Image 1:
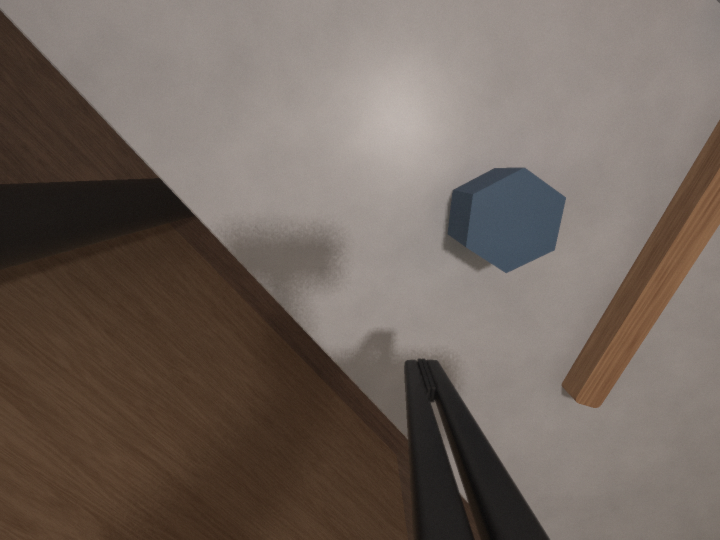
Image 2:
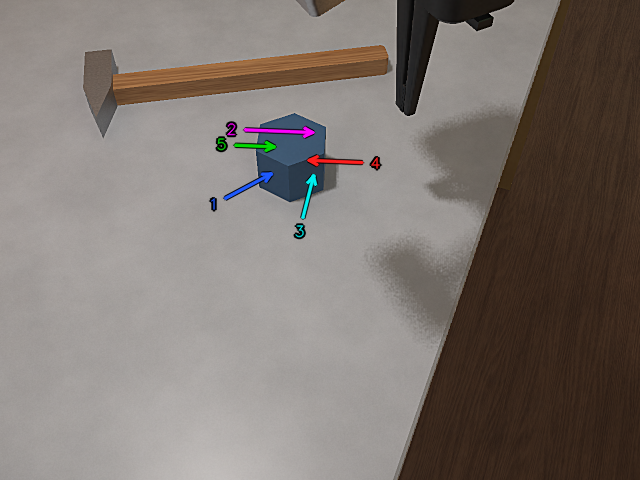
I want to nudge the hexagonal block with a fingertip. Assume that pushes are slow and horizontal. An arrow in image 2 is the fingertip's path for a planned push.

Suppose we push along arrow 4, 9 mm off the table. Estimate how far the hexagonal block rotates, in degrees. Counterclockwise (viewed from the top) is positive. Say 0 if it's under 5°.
22
